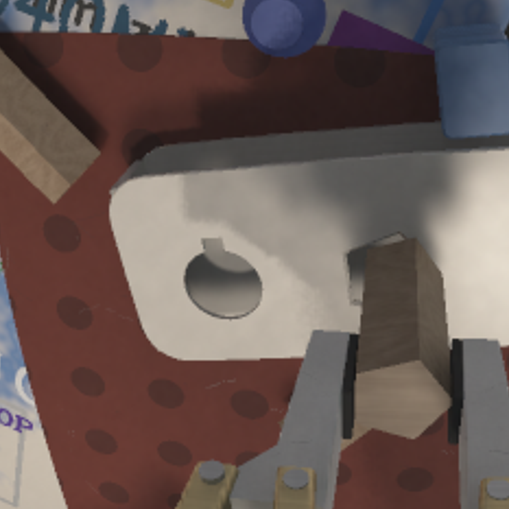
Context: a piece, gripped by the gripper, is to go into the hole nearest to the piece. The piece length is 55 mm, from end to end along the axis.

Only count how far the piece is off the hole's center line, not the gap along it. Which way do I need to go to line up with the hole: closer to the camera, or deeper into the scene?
Deeper into the scene.

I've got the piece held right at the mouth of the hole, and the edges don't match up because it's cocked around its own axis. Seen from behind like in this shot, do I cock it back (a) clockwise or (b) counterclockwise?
b

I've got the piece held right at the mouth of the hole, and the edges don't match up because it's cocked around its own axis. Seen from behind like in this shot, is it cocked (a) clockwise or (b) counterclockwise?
a

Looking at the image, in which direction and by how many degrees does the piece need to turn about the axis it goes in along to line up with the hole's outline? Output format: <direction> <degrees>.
counterclockwise 7.2

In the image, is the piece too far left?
No

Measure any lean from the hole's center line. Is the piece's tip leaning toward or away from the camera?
It's leaning away from the camera.

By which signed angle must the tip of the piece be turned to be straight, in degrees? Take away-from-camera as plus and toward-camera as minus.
-1.8°

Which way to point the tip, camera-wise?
Toward the camera.
